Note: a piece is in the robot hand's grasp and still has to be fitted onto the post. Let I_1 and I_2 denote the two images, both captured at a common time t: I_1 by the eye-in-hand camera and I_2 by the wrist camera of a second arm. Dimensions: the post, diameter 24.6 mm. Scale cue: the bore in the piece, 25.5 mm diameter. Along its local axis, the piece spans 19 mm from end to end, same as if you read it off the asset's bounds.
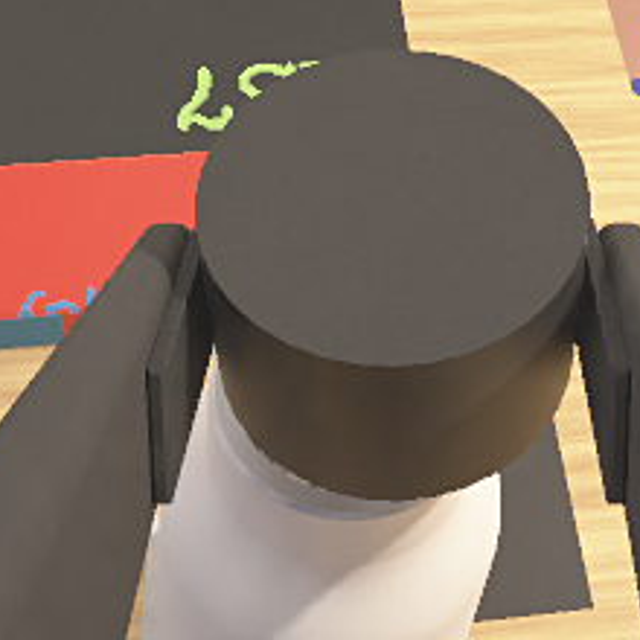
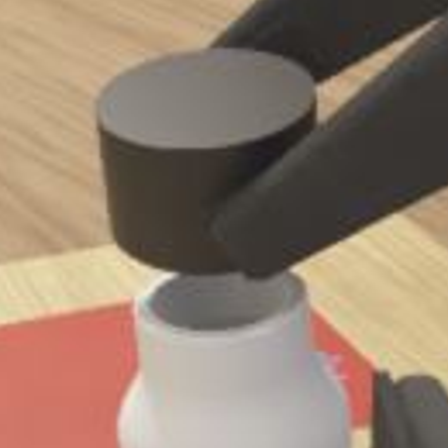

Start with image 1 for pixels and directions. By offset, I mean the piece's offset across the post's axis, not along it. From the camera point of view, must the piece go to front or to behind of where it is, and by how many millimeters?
To behind, 1 mm
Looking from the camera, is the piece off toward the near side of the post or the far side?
Near side
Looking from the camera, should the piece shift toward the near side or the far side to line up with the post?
Far side
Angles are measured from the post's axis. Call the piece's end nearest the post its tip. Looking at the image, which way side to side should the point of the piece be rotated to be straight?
Left
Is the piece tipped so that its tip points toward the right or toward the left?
Its tip points toward the right.
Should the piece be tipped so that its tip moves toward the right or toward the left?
Its tip should move toward the left.
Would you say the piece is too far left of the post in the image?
No
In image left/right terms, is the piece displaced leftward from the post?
No
